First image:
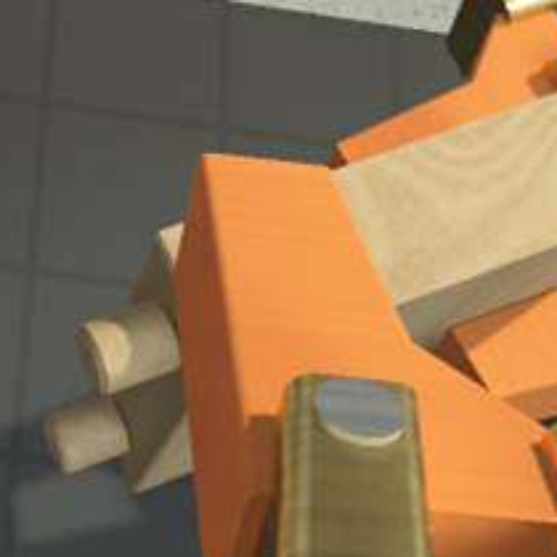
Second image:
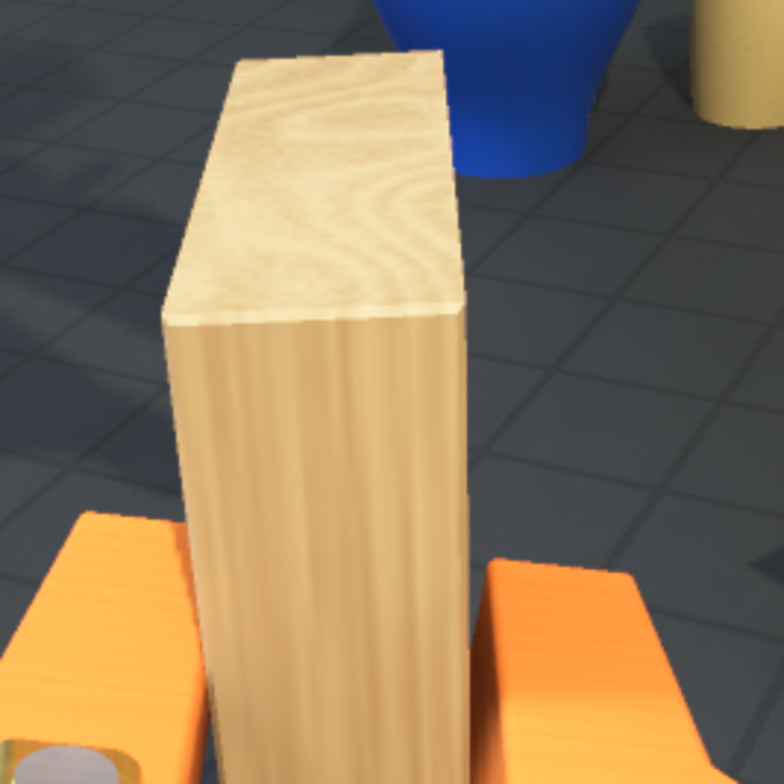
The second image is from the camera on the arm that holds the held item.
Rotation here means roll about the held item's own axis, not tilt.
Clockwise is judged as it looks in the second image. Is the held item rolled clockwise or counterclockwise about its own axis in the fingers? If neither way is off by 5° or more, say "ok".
Counterclockwise

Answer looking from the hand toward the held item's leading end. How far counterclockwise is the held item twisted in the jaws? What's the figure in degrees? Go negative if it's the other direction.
9.8

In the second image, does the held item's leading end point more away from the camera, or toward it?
Away

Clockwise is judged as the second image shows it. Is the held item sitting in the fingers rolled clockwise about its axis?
No
